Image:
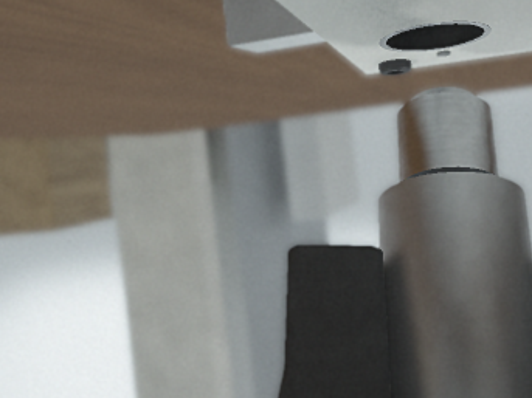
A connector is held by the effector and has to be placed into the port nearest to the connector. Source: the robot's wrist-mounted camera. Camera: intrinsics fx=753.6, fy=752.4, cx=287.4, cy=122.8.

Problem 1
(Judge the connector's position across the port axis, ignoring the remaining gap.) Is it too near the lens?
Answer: No

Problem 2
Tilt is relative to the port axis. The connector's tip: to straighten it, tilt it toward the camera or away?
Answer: Toward, by 19°.

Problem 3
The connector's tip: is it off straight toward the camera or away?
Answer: Away, by 19°.
